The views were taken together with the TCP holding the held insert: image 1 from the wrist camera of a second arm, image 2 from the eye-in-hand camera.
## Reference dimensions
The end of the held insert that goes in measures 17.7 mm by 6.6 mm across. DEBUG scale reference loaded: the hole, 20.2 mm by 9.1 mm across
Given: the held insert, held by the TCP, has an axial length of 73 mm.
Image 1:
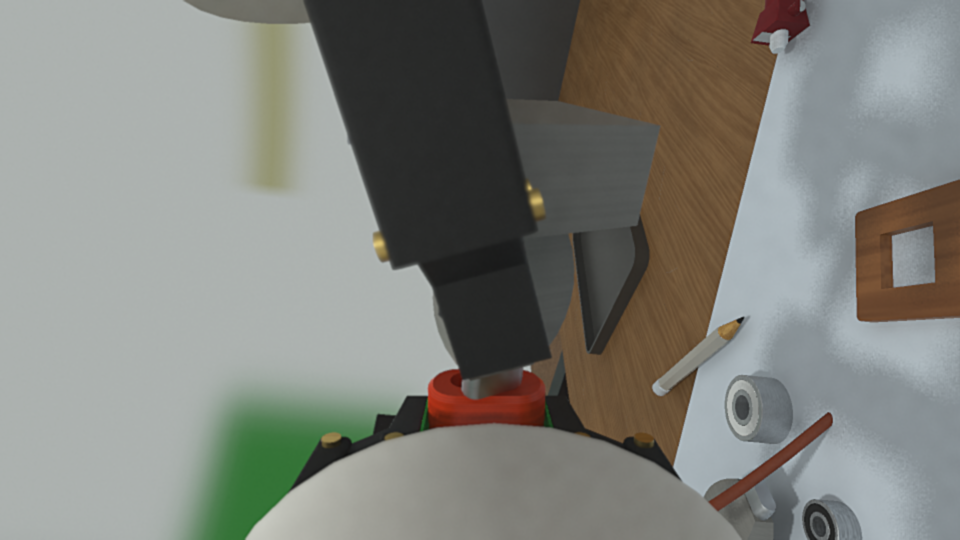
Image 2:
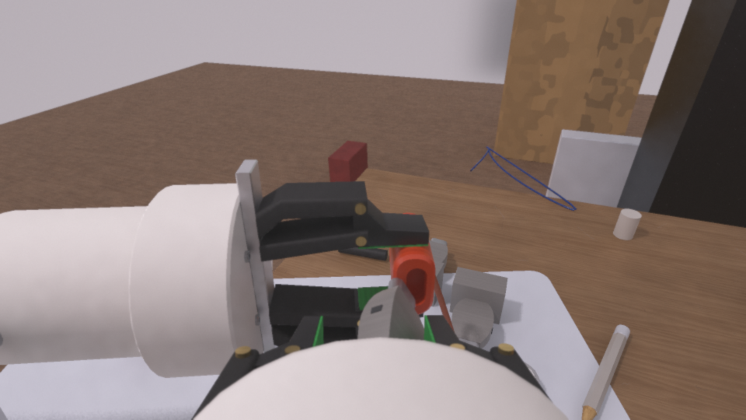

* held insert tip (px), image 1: [491, 387]
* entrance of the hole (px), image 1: [485, 379]
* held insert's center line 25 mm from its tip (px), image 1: [502, 306]
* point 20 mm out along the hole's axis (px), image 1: [486, 313]
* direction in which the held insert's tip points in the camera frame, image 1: [-0.09, 0.91, 0.41]
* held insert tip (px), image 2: [402, 291]
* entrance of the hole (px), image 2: [416, 287]
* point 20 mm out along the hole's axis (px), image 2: [421, 318]
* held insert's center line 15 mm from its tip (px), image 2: [399, 317]
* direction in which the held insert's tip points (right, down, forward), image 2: [0.14, -0.51, 0.85]
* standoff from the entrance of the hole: 0.001 m
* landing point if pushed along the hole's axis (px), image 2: [402, 290]
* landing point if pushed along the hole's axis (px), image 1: [491, 390]

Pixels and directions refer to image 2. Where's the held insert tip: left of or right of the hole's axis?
left

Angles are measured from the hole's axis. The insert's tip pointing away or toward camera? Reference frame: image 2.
toward

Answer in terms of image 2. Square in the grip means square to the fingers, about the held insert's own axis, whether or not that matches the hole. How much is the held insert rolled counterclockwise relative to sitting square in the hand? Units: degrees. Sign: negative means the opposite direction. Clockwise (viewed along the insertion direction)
30

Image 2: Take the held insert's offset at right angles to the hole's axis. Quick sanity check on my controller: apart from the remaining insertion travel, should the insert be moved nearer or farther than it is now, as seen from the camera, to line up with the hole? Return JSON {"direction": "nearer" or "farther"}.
{"direction": "nearer"}

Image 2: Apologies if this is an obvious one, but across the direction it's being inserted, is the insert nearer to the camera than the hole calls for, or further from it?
further

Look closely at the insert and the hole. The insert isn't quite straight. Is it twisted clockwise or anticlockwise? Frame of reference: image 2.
anticlockwise

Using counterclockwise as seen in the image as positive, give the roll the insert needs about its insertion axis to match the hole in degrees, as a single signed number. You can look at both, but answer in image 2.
-29

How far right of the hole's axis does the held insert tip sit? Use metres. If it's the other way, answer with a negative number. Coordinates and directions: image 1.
0.002

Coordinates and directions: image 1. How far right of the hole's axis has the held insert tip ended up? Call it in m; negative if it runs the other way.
0.002
